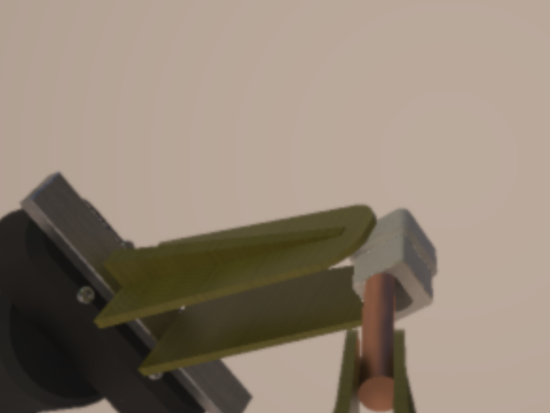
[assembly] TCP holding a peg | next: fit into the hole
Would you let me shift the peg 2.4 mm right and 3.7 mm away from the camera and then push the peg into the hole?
No. Turn the peg 31.3° counterclockwise, as seen from its back end. Then make that move, and guide it straight in.
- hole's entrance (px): (393, 294)
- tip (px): (383, 288)
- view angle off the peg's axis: 34.1°
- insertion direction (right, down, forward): [-0.05, -0.44, 0.90]
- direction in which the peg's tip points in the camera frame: [-0.05, -0.44, 0.90]
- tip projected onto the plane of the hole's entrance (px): (383, 281)
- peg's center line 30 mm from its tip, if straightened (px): (381, 372)
